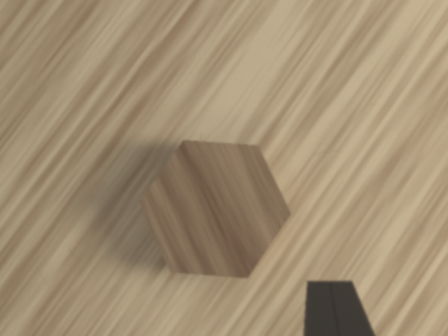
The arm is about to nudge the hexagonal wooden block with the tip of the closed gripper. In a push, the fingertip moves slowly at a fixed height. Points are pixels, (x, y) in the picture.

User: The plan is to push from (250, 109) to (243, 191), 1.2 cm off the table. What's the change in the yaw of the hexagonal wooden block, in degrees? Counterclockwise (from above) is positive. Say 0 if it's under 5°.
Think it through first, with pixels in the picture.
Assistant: In the picture, it goes mostly down.
The center of mass is at (217, 208).
The push's line passes right of the center of mass.
Pushing down, right of the center of mass, turns it clockwise.
Answer: -13
